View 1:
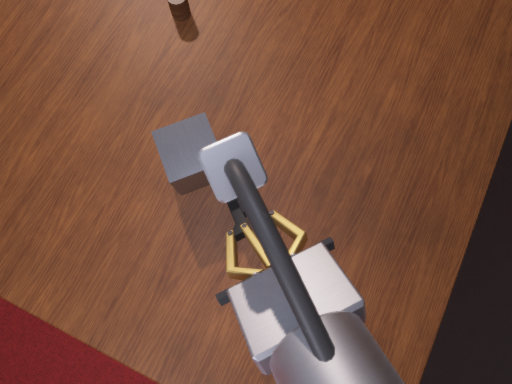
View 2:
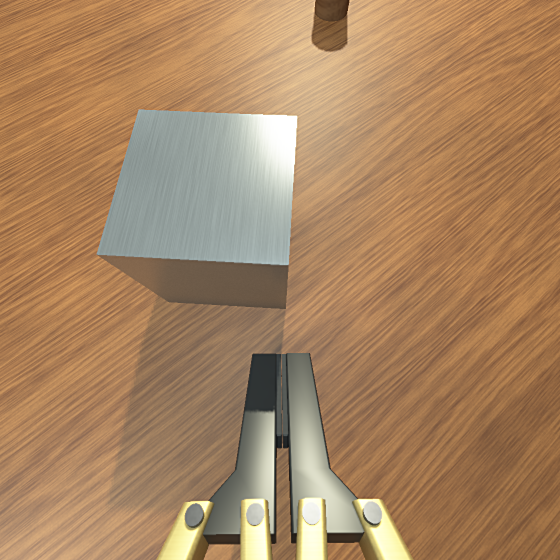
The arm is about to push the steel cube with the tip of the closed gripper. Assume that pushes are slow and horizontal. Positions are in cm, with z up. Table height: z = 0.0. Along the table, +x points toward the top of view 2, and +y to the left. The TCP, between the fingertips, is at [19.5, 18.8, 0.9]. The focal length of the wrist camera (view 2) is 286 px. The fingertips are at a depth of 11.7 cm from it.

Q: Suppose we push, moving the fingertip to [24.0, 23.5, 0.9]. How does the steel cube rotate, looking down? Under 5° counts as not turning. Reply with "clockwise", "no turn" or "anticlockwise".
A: clockwise
